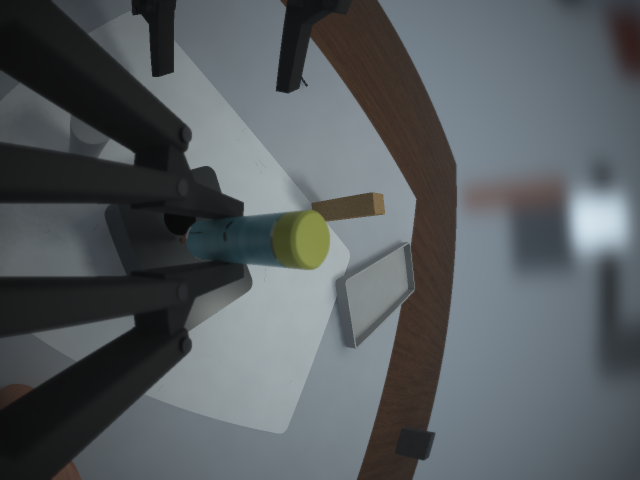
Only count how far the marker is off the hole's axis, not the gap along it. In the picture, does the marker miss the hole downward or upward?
It misses downward in the picture.
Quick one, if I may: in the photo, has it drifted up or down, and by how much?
Down, 11.9 mm
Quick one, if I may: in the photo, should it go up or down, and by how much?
Up, 11.9 mm
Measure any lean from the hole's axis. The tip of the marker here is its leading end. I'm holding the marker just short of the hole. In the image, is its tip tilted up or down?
Up
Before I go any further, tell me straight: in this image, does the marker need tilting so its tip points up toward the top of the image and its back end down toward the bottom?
No
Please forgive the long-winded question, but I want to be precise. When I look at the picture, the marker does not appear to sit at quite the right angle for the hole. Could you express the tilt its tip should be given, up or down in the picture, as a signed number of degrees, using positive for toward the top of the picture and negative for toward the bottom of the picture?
-3°
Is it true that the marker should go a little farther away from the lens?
Yes
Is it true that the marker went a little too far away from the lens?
No
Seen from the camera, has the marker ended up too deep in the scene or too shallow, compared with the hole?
Too shallow
